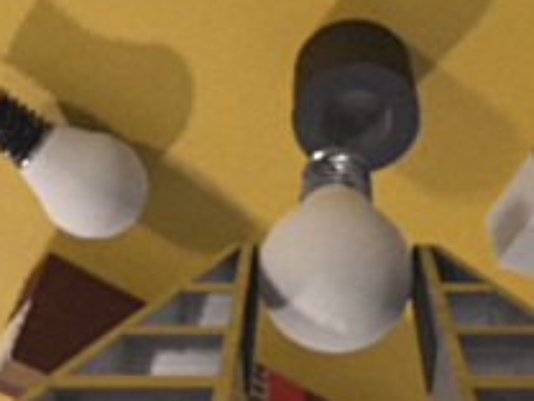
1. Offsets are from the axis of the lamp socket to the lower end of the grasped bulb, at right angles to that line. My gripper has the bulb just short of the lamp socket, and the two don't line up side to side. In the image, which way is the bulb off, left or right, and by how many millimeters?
Left, 4.7 mm
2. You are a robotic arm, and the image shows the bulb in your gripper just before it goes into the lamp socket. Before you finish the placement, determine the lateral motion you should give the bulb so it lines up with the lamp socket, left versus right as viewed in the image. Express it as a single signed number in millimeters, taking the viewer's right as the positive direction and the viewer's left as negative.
+4.7 mm
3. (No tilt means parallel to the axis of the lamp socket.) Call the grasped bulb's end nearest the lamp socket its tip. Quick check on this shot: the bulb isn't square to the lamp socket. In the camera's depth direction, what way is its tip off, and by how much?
Away from the camera, 4°
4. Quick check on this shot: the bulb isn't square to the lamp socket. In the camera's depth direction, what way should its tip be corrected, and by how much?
Toward the camera, 4°
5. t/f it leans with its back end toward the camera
true
